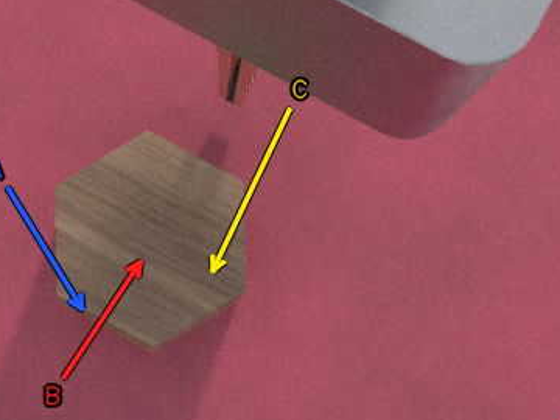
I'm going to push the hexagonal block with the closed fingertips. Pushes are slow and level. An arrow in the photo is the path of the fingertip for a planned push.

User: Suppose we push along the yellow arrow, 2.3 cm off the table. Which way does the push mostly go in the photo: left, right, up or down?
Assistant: down

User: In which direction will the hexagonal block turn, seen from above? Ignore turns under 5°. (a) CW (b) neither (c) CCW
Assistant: a
